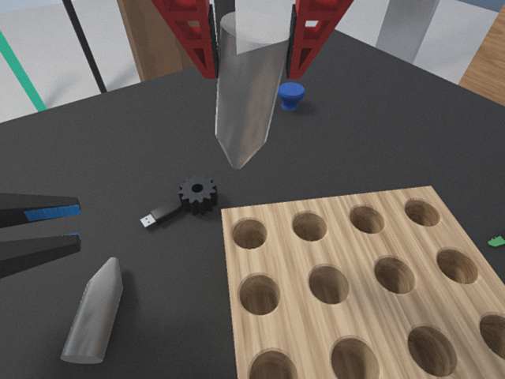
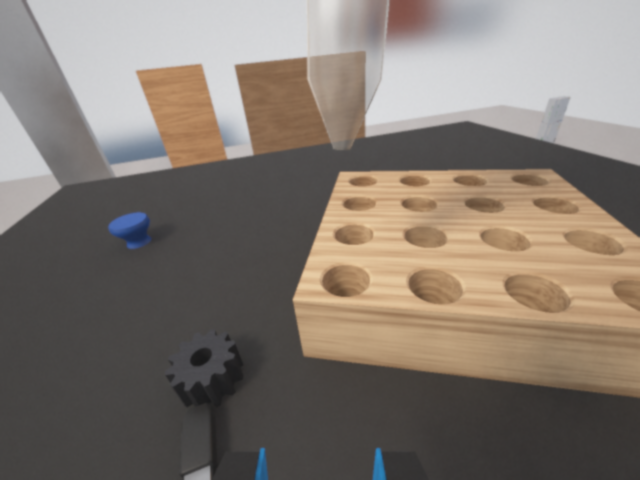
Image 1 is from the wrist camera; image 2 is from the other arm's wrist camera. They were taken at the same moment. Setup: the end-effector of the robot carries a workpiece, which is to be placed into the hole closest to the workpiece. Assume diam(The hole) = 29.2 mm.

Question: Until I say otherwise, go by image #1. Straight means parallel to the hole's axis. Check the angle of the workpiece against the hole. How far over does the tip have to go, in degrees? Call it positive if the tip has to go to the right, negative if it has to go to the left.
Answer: +7.3°
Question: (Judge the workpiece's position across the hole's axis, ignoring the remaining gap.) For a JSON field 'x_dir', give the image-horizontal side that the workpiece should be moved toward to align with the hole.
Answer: right
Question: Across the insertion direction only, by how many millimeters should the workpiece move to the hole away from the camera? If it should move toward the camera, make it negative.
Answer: +3 mm
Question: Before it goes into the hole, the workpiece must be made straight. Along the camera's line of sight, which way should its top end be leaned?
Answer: Away from the camera
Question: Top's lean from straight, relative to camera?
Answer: 3.1° toward the camera.
